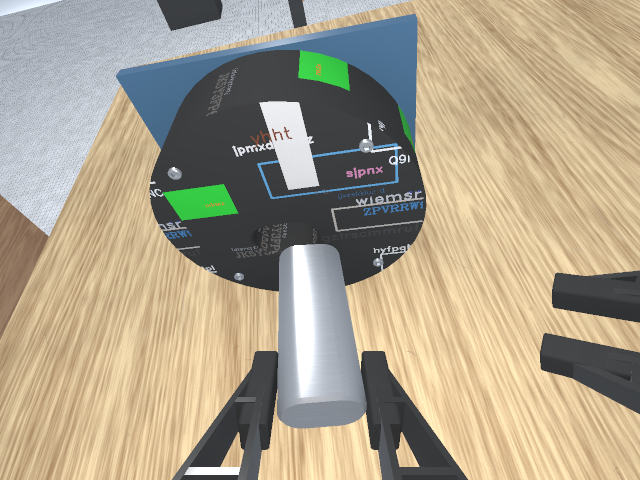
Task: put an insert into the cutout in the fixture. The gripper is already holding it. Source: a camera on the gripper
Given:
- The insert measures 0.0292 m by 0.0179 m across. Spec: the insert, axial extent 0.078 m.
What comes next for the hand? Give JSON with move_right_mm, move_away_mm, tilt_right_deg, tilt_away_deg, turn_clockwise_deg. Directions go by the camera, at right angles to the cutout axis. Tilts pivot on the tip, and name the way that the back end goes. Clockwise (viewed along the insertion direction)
{"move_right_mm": -12.0, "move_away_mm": -5.7, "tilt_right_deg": -3, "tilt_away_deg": 14, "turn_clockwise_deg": -10}

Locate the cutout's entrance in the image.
(285, 239)

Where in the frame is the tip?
(309, 257)

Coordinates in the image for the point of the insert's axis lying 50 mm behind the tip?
(316, 342)

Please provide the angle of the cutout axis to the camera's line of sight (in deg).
51°

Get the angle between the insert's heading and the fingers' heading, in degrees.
14°

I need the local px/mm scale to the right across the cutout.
2.1

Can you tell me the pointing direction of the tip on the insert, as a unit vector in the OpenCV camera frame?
[-0.08, -0.60, 0.79]

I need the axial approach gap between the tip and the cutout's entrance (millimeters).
6.1 mm

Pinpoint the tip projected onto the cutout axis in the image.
(284, 249)

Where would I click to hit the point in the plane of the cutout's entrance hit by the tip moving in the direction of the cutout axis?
(309, 247)
